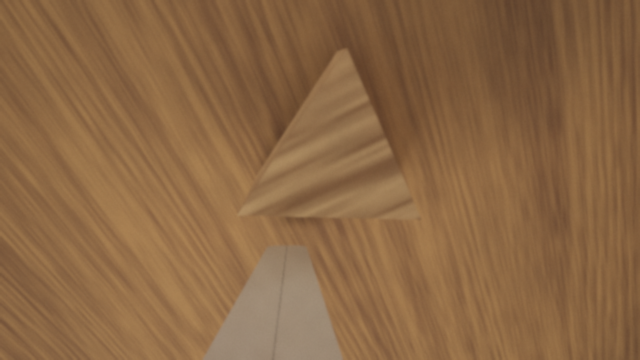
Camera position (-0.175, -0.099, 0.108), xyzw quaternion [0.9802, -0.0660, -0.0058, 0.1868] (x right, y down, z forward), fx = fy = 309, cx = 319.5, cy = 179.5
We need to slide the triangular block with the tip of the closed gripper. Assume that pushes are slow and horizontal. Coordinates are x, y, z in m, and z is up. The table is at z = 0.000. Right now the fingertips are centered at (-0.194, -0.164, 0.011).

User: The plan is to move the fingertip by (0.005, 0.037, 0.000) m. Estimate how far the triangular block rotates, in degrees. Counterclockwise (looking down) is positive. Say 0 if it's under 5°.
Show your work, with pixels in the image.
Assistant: The push goes from (287, 251) to (282, 152).
In the image, it goes mostly up.
The center of mass is at (331, 151).
The push's line passes left of the center of mass.
Pushing up, left of the center of mass, turns it clockwise.
Answer: -25

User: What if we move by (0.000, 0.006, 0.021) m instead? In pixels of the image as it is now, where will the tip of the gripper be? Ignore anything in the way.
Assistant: (278, 274)

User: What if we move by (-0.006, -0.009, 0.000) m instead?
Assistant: (276, 272)

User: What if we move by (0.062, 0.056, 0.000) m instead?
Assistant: (461, 66)

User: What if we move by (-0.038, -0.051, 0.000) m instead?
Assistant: (222, 359)
